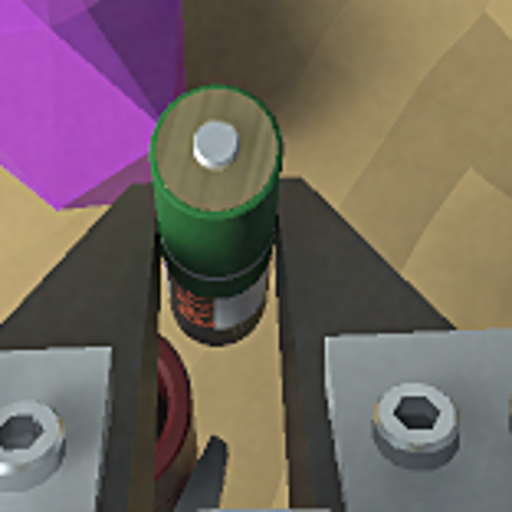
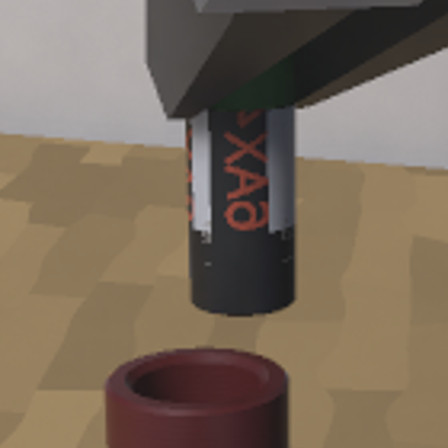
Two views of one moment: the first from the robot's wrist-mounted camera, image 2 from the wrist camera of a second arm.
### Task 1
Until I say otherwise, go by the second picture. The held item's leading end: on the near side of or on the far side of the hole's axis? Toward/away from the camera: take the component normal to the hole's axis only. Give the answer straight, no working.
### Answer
far side
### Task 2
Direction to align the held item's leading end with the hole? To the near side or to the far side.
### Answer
near side
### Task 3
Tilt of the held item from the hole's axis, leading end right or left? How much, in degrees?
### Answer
0 degrees
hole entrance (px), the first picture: (113, 405)
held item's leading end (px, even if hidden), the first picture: (218, 293)
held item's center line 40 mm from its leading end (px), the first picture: (216, 165)
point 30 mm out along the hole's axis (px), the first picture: (88, 339)
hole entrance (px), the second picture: (197, 376)
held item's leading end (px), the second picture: (243, 302)
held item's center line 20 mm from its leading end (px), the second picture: (240, 100)
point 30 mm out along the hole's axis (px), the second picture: (189, 30)
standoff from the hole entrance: 2.5 mm
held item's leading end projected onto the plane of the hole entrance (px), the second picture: (243, 326)
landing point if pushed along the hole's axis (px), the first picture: (218, 298)
